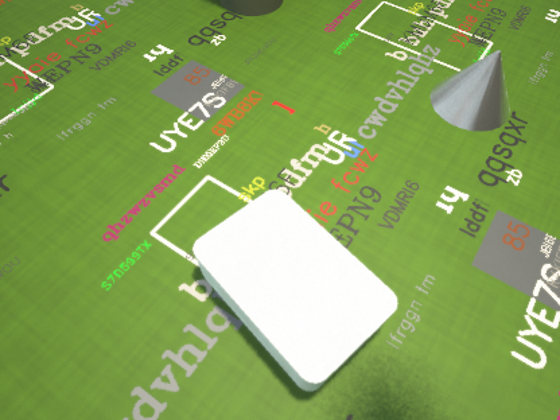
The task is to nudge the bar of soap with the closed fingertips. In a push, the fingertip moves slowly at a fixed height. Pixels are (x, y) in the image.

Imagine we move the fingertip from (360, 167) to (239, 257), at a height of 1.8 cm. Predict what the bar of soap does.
It slides, and turns counterclockwise by about 40° (seen from above).
